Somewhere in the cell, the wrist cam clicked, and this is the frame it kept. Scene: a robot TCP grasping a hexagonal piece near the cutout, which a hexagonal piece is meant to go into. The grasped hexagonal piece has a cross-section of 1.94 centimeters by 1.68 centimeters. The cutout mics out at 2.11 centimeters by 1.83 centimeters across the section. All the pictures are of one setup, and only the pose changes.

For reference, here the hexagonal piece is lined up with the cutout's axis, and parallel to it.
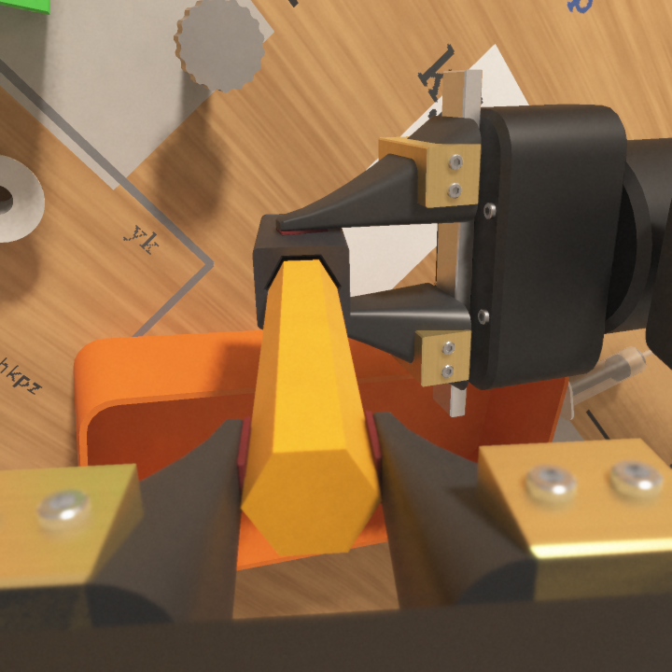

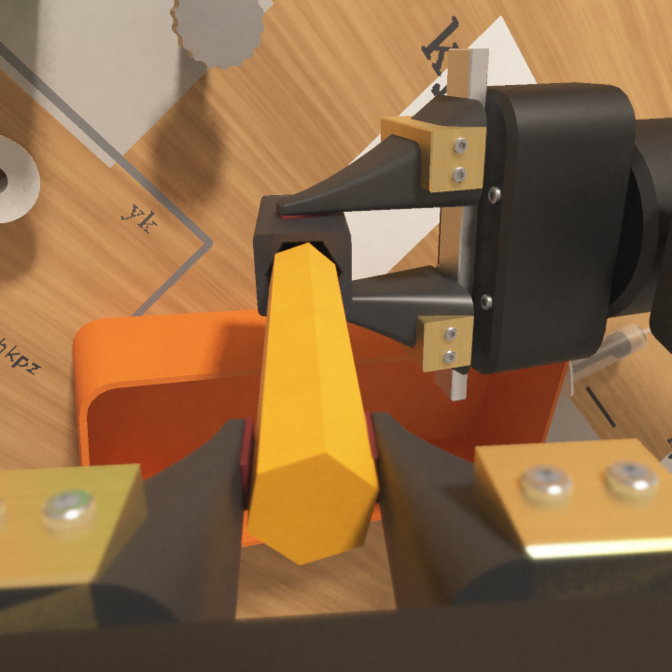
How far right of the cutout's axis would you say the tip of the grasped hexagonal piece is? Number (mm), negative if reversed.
0
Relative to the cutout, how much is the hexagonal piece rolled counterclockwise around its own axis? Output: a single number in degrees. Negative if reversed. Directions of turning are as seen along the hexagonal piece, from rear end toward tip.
17.3
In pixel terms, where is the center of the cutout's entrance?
(303, 274)

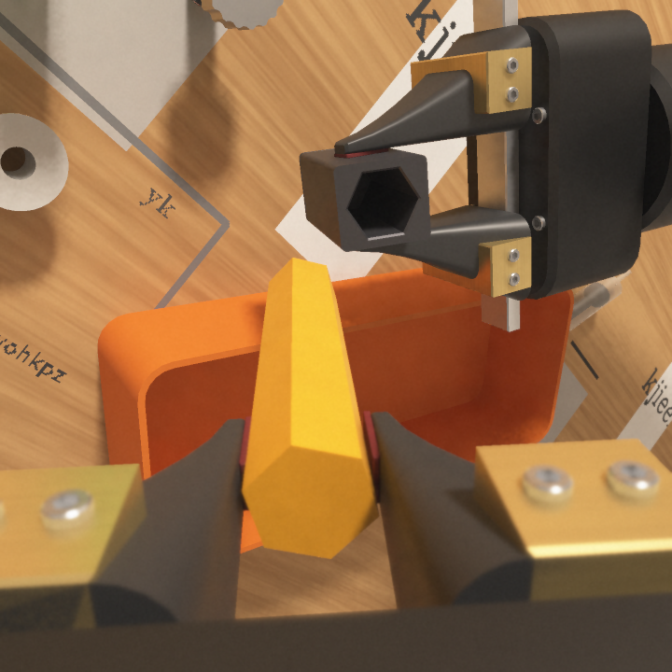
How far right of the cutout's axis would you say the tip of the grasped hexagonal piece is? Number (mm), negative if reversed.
-24
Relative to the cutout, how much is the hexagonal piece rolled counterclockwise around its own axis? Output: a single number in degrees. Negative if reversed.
-20.3
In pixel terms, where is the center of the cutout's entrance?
(383, 203)

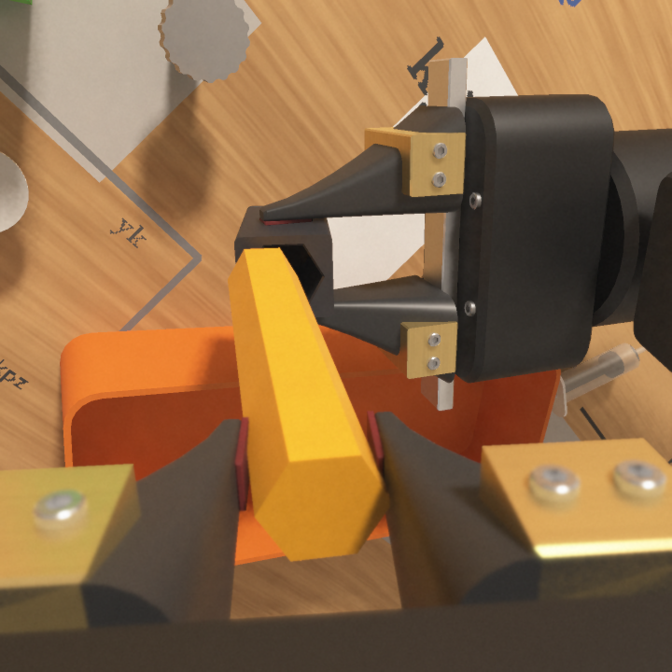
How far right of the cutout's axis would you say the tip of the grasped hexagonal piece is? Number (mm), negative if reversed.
-6
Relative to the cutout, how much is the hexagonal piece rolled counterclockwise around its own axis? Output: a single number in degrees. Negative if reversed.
-2.0
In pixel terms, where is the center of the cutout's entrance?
(285, 278)

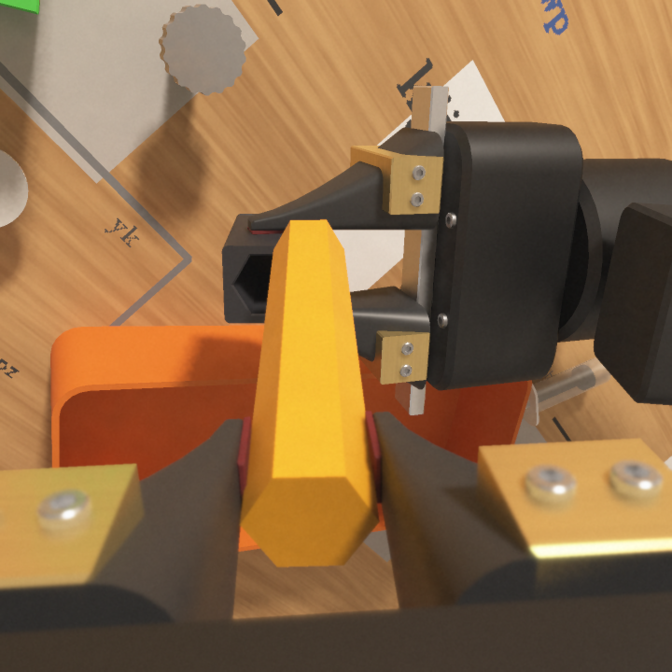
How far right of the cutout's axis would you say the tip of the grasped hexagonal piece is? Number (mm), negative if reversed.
12
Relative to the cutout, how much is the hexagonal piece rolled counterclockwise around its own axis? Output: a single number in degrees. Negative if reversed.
1.3
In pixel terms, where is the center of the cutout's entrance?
(268, 285)

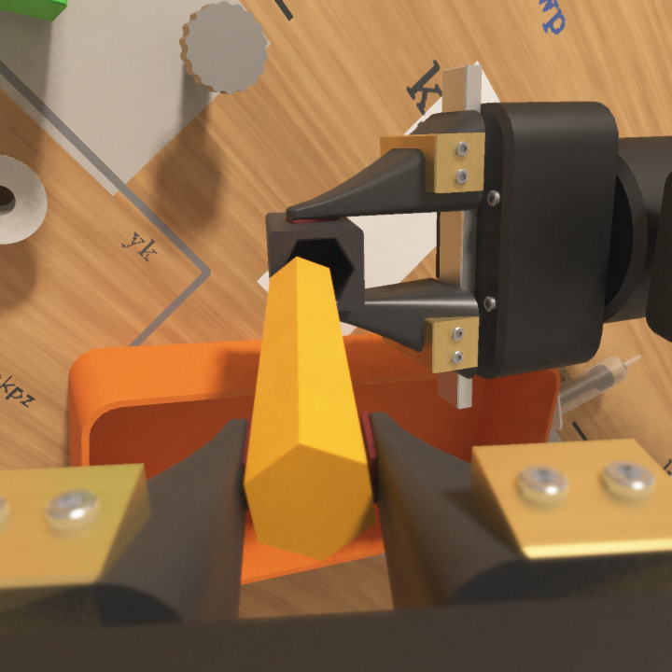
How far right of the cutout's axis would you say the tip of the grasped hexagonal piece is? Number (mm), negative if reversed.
-5
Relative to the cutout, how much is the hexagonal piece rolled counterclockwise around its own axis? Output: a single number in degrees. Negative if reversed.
-22.5
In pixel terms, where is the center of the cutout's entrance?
(317, 271)

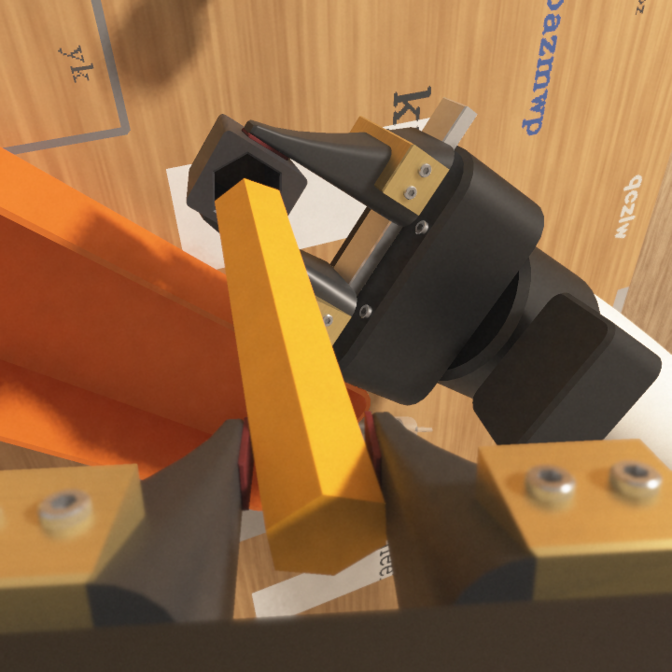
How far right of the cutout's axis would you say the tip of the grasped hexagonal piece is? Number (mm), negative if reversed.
0
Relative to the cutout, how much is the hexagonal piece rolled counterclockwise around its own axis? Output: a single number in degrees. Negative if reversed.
10.4
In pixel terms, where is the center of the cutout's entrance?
(247, 192)

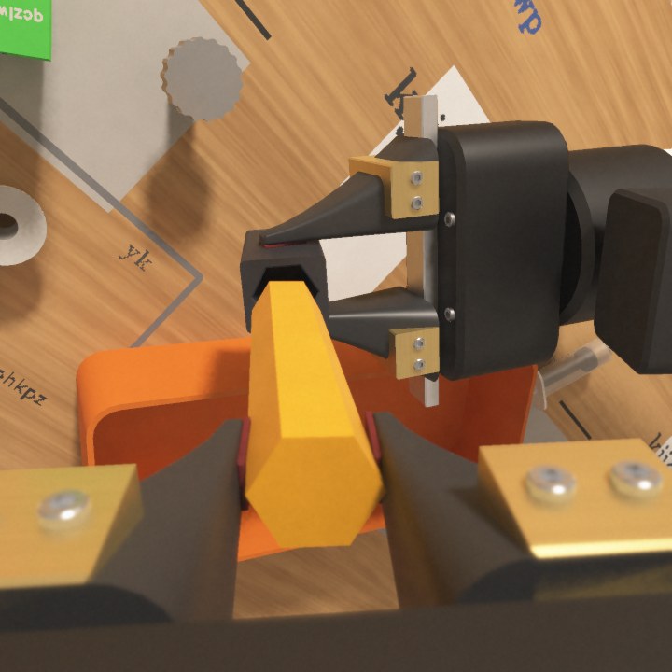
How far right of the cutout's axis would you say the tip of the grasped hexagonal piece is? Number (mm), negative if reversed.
0
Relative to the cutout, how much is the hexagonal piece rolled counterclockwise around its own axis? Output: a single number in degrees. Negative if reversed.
-5.3
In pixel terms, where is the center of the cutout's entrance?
(285, 295)
